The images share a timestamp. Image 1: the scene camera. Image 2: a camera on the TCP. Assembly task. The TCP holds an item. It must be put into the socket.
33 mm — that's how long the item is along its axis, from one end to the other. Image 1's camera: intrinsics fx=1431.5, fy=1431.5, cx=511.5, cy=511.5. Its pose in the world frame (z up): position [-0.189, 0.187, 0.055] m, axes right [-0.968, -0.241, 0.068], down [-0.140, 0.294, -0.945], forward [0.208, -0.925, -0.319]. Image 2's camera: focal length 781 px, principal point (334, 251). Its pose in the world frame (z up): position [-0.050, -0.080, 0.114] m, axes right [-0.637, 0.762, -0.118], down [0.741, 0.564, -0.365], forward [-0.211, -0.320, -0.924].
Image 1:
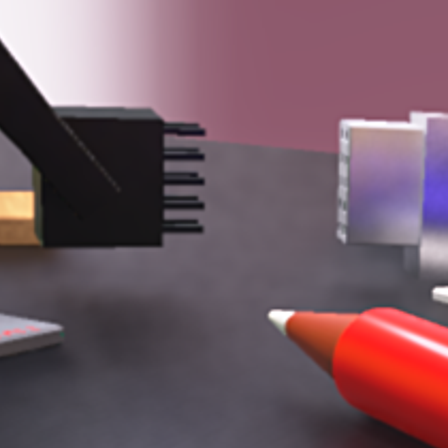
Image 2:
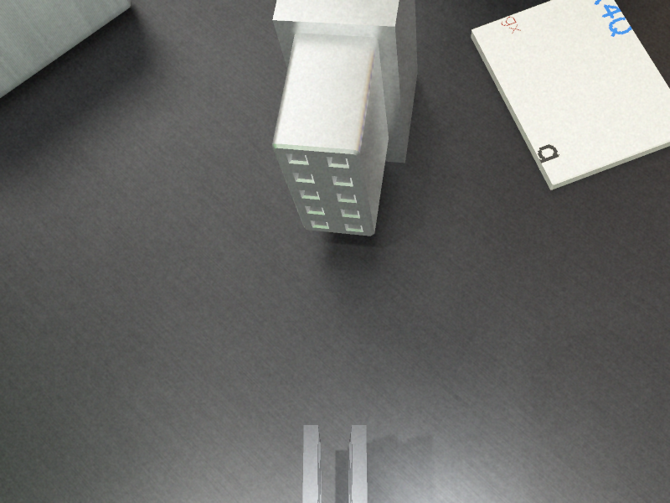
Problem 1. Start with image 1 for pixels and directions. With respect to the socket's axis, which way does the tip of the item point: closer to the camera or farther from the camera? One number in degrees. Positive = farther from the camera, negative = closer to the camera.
+8.6
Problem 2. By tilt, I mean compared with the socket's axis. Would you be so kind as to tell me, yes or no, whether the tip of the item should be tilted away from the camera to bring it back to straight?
No
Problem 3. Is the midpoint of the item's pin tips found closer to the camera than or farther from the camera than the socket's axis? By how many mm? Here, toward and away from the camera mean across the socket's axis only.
closer, 5.9 mm
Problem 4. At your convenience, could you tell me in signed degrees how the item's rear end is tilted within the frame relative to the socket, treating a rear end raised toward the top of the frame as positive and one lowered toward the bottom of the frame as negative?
-1.6°
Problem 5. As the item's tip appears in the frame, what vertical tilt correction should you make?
Tip tilted down
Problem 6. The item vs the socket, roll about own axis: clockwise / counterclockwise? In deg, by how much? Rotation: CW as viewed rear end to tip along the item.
clockwise, 6.8°
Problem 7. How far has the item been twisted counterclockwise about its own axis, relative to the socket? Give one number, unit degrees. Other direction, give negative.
-6.8
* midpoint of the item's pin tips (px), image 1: (200, 178)
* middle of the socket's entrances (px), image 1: (343, 182)
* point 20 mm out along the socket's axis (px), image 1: (252, 178)
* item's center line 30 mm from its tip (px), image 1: (53, 177)
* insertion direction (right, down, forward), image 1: [0.95, -0.03, 0.30]
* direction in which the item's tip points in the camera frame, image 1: [0.90, -0.09, 0.43]
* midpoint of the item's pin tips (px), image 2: (335, 438)
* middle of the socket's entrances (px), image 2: (327, 196)
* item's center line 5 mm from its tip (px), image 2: (335, 482)
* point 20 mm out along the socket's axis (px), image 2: (303, 340)
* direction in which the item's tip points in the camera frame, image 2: [0.00, -0.93, 0.36]
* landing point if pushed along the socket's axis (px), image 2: (371, 199)
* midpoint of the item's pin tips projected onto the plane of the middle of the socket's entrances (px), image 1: (348, 183)
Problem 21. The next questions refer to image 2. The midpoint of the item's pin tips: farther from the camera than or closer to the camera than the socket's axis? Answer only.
closer
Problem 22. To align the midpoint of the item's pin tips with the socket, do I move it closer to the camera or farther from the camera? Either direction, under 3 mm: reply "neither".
neither
